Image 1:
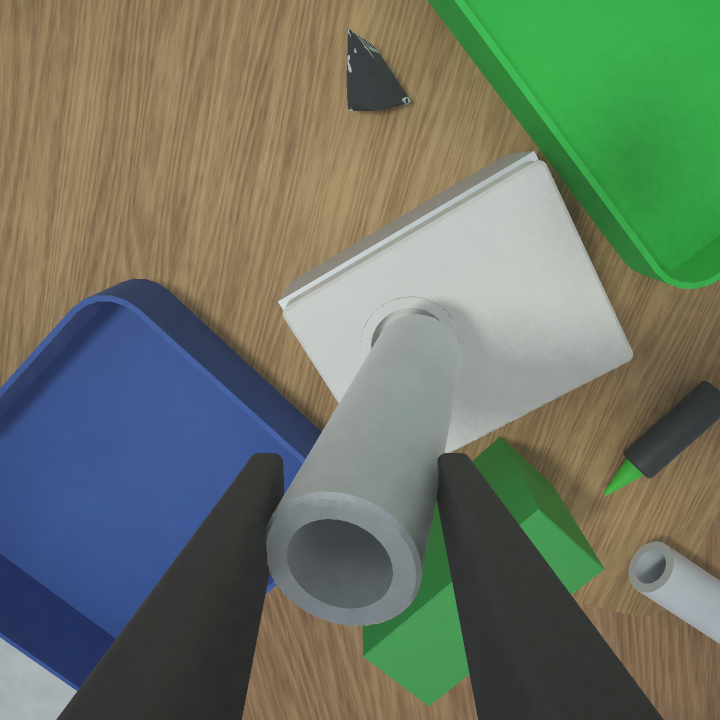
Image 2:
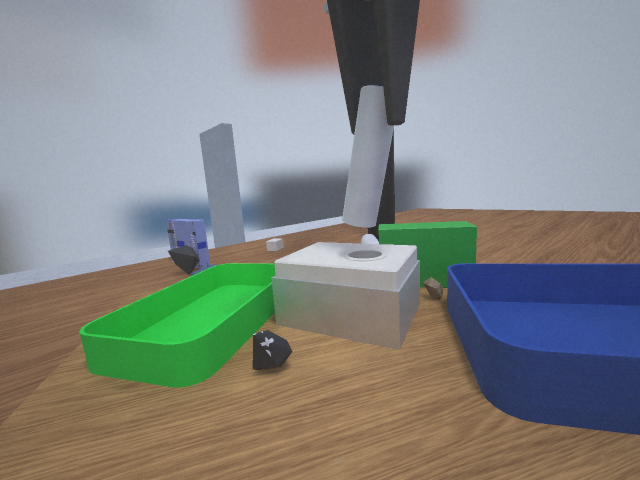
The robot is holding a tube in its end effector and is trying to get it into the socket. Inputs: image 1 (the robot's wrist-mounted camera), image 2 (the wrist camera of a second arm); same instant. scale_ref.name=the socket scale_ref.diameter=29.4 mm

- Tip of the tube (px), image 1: (417, 356)
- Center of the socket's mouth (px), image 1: (409, 346)
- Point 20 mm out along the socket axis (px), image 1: (414, 362)
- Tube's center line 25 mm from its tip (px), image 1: (406, 386)
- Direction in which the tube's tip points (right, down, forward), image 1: [0.22, -0.36, 0.90]
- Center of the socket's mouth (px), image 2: (364, 254)
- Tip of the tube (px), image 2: (358, 222)
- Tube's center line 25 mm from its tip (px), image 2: (363, 192)
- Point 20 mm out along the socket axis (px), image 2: (364, 231)
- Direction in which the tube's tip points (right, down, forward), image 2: [-0.11, 0.94, 0.33]
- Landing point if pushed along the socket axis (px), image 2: (360, 255)
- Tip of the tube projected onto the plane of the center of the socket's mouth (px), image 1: (410, 333)
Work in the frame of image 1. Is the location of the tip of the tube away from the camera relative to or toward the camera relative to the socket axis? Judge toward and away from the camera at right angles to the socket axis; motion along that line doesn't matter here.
Toward
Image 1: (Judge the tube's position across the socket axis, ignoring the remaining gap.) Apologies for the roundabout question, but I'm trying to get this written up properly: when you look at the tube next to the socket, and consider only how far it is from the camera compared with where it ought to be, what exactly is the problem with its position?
It's too close to the camera
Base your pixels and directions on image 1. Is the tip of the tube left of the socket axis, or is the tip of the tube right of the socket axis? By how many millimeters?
1.6 mm right
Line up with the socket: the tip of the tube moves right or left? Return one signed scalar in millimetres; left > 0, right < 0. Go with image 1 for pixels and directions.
1.6
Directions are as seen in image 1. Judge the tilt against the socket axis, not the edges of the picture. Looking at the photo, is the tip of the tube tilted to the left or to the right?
To the right.
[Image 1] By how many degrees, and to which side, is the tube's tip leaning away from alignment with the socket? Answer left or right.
13.6 degrees, right
